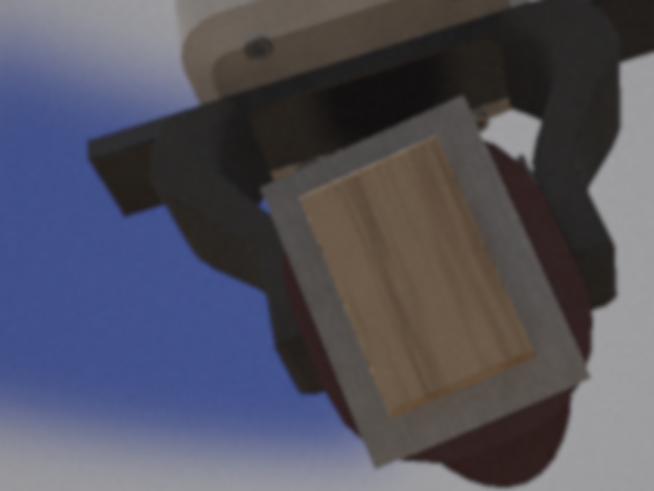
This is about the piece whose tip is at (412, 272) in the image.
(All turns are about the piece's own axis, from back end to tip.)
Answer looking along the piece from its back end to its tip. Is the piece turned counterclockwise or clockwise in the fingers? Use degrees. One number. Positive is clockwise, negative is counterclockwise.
6.2
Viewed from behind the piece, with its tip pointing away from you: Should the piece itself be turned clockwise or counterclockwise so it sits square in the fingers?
counterclockwise
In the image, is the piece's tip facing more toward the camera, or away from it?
toward
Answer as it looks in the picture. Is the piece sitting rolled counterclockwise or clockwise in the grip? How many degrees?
6.2 degrees counterclockwise
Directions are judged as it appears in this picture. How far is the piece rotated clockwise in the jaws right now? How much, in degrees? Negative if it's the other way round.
-6.2
